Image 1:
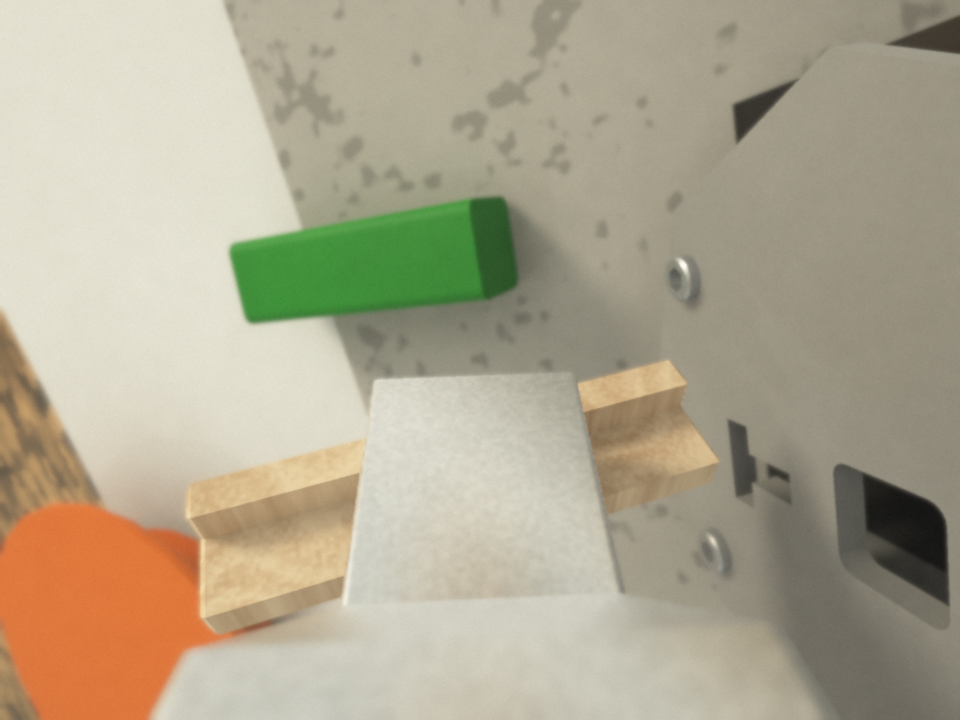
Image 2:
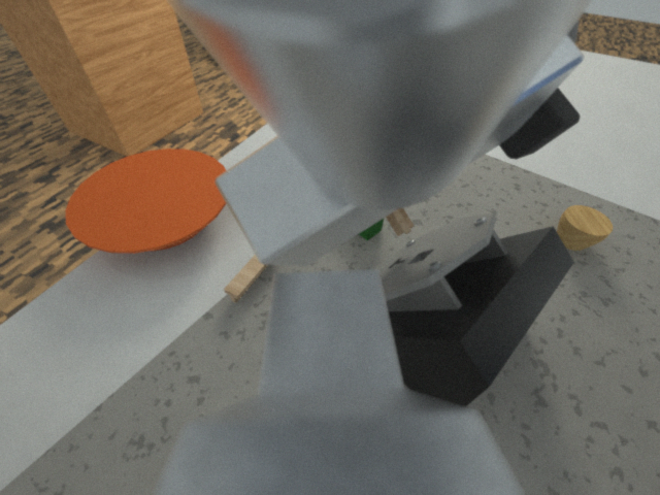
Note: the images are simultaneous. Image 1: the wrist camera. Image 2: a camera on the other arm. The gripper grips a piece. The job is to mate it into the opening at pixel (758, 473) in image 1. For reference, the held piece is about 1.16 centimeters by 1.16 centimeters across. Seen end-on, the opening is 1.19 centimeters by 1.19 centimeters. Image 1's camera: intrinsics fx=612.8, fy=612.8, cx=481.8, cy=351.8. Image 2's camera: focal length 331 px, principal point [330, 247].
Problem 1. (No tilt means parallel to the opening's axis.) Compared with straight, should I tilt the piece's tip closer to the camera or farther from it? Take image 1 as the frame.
Closer to the camera.

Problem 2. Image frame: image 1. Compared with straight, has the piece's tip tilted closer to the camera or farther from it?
Farther from the camera.

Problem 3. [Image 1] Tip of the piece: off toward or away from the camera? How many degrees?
Away, 2°

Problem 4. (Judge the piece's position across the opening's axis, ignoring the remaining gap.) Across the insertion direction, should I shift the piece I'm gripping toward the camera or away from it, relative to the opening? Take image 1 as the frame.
I should shift it away from the camera.

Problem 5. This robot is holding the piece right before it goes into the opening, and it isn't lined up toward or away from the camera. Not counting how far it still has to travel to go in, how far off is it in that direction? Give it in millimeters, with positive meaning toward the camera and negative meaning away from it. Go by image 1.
+12.0 mm

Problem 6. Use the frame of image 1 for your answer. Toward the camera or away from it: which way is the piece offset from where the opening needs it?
Toward

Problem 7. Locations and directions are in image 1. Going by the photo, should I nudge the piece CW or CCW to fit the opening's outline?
Nudge it 34° CCW.

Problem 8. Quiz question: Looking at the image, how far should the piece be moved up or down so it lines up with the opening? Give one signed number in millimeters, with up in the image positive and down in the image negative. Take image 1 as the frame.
-7.0 mm

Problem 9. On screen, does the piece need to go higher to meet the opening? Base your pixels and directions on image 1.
No
